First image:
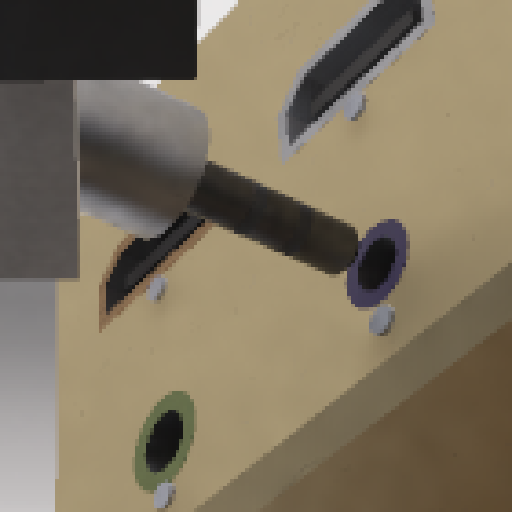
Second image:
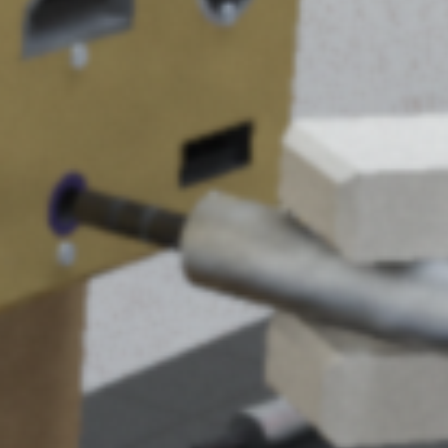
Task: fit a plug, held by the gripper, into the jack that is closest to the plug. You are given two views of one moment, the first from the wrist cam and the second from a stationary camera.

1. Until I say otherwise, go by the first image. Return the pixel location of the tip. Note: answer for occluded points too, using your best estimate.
(347, 253)
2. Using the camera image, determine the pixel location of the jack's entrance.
(377, 264)
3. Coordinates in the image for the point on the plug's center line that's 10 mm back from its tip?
(221, 196)
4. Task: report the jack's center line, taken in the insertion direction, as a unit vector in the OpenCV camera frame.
[0.84, 0.36, 0.42]
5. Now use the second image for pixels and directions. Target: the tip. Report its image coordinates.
(81, 205)
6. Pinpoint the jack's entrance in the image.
(67, 204)
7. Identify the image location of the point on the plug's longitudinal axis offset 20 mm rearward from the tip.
(264, 255)
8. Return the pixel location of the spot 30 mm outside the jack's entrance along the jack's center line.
(345, 281)
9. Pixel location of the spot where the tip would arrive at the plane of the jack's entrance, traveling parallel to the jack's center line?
(64, 200)
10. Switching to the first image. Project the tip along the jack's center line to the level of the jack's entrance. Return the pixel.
(370, 263)
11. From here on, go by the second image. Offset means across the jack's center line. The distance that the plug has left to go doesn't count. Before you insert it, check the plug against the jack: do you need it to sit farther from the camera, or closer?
Farther
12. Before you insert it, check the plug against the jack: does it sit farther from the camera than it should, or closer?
Closer
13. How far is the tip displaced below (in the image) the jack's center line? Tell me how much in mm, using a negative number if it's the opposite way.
0
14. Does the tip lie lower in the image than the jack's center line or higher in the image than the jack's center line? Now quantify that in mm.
0 mm
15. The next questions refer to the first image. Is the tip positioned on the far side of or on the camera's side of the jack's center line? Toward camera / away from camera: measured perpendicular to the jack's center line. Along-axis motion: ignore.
Far side
